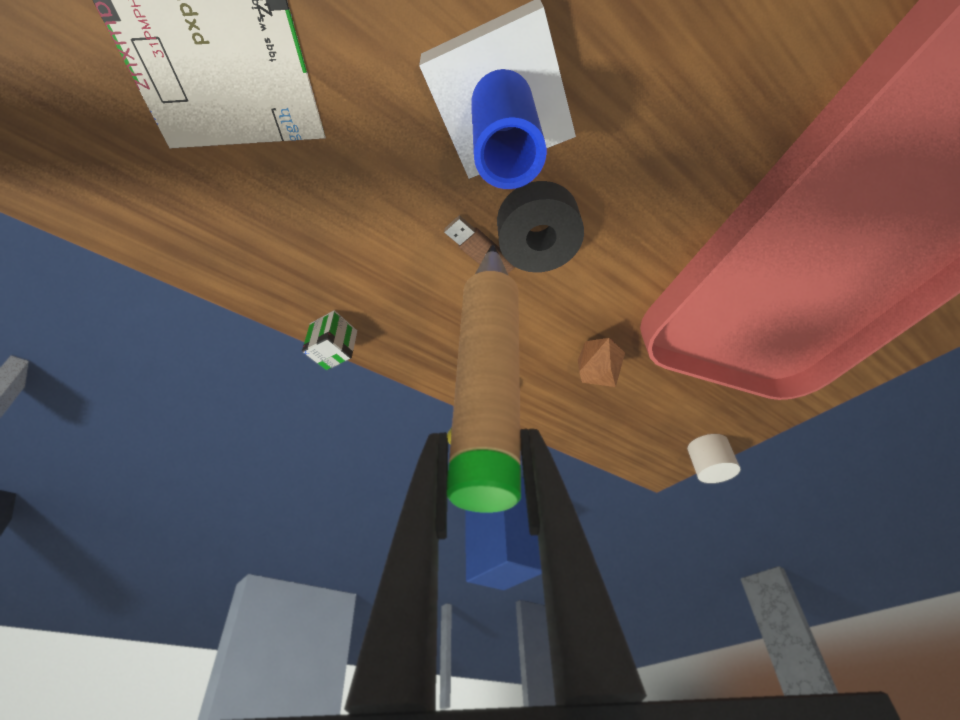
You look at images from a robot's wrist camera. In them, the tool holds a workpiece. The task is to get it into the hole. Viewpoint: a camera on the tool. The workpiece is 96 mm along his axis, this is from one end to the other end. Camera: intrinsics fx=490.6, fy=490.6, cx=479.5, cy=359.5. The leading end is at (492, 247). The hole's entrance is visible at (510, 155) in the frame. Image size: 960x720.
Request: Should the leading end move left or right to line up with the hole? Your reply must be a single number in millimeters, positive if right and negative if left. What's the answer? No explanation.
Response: +10
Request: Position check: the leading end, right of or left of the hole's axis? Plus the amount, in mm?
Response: left, 10 mm
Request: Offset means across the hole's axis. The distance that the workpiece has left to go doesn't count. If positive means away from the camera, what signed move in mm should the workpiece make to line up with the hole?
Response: -21 mm
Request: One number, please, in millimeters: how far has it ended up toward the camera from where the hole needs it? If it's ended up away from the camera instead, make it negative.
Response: -21 mm
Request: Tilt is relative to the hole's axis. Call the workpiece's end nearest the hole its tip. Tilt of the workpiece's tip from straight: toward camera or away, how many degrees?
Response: Toward, 4°
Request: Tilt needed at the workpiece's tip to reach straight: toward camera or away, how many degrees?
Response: Away, 4°
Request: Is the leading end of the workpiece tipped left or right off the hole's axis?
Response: right
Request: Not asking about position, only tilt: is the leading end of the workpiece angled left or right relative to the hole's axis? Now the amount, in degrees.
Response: right, 5°
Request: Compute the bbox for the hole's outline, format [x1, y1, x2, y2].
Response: [483, 128, 536, 180]
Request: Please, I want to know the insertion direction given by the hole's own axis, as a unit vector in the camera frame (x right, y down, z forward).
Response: [-0.03, -0.74, 0.67]
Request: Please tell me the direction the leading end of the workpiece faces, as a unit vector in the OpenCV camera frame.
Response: [0.04, -0.79, 0.62]
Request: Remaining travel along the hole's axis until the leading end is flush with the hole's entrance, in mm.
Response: 26 mm
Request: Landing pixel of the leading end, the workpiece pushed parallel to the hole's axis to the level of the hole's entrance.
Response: (489, 209)
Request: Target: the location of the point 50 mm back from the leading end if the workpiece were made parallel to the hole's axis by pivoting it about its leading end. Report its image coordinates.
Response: (500, 345)
